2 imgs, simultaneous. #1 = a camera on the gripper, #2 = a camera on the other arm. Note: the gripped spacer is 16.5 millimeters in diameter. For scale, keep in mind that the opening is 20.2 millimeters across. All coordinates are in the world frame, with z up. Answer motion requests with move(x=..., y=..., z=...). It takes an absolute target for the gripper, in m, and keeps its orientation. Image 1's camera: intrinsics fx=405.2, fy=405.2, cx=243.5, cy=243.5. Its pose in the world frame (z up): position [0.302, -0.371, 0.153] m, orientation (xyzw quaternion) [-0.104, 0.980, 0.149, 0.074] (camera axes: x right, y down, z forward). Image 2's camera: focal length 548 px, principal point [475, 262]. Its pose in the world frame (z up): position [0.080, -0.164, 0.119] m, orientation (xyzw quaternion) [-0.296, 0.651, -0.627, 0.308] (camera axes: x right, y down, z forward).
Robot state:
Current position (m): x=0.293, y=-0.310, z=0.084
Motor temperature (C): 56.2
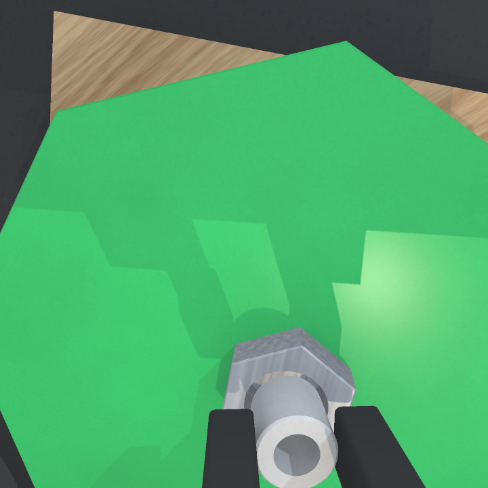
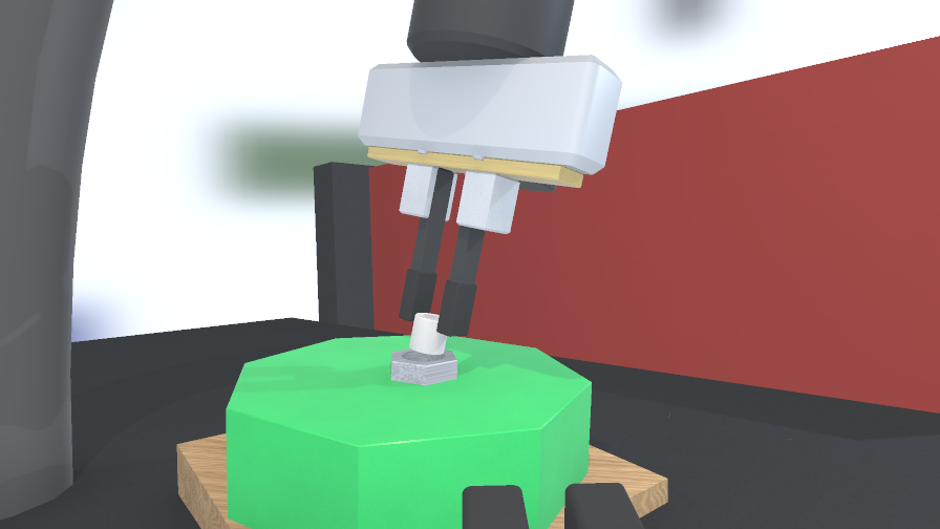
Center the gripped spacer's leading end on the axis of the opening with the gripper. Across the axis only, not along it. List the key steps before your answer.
Now at x=0.293, y=-0.310, z=0.084
Move by x=0.000, y=0.002, z=0.000
x: 0.293 + 0.000 = 0.293
y: -0.310 + 0.002 = -0.308
z: 0.084 + 0.000 = 0.084
Answer: move(x=0.293, y=-0.308, z=0.084)
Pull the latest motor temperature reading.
56.2 C
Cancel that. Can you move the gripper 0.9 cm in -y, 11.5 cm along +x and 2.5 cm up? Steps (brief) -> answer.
Now at x=0.293, y=-0.310, z=0.084
Move by x=0.115, y=-0.009, z=0.025
x: 0.293 + 0.115 = 0.408
y: -0.310 - 0.009 = -0.319
z: 0.084 + 0.025 = 0.109
Answer: move(x=0.408, y=-0.319, z=0.109)
